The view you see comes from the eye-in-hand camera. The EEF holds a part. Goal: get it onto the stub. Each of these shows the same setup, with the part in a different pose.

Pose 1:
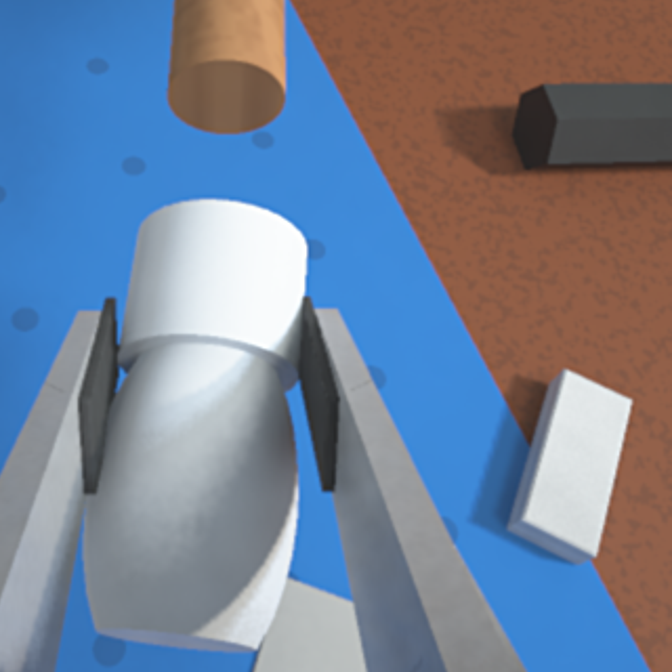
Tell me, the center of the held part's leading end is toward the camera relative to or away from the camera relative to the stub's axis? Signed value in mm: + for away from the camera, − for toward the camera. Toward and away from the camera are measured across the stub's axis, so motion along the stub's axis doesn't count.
5.4
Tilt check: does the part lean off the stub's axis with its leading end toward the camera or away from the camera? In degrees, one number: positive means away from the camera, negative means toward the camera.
0
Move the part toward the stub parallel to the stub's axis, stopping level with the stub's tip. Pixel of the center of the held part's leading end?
(225, 123)

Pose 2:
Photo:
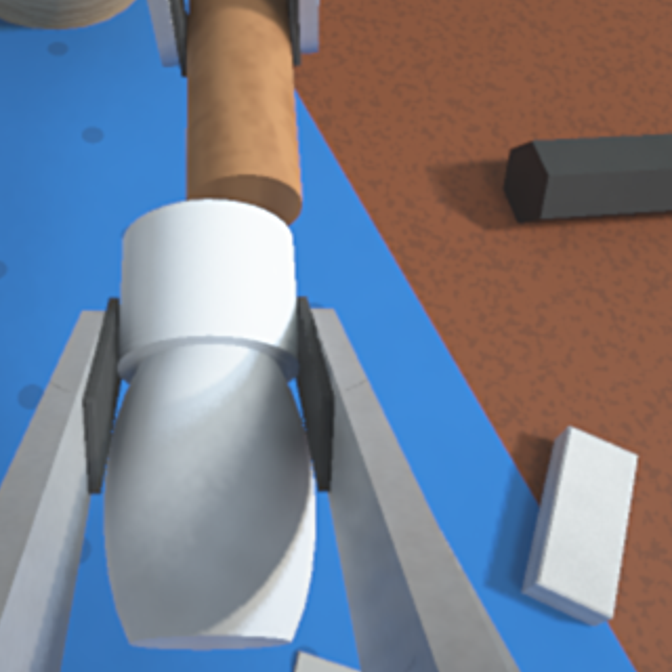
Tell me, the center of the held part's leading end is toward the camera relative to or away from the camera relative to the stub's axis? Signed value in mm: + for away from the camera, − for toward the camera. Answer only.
-3.4
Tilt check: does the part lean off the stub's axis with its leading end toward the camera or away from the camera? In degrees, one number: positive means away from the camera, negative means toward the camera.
-2
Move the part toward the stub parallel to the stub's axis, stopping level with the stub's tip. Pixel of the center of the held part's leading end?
(207, 195)

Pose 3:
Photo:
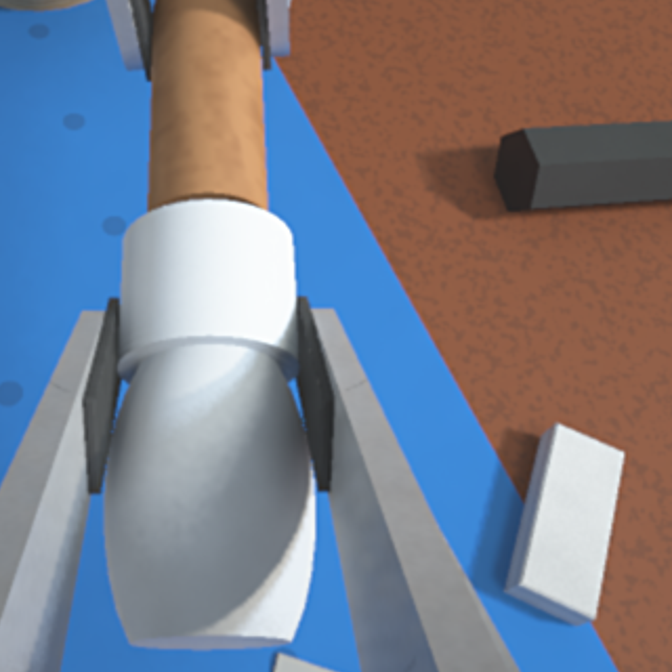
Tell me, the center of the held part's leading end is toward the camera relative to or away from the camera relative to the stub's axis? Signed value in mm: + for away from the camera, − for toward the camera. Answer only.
0.0
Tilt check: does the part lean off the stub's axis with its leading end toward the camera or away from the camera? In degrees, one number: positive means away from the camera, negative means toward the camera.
0
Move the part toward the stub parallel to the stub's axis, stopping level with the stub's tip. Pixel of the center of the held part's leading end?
(207, 225)

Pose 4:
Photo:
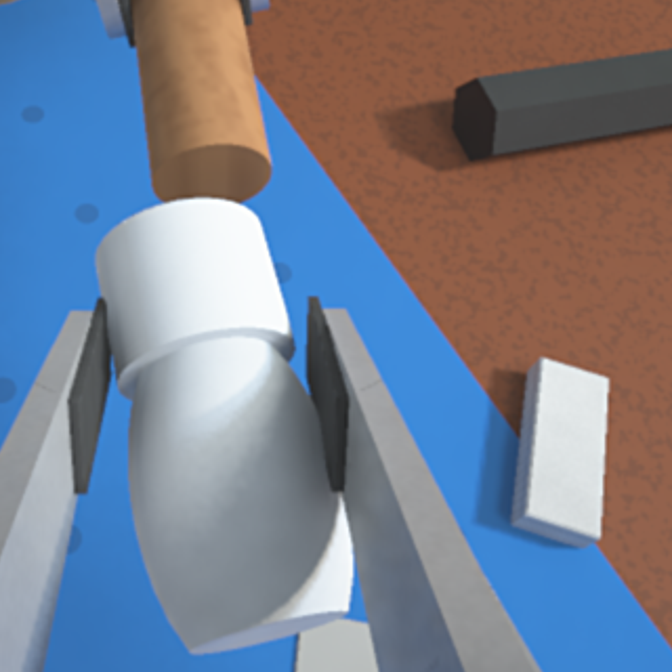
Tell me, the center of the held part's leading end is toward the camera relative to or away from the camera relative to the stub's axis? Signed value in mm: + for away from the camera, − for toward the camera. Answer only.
2.3
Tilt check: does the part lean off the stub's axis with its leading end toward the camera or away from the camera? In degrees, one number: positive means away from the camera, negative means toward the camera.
1
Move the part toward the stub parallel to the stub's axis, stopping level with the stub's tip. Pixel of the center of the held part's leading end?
(172, 194)
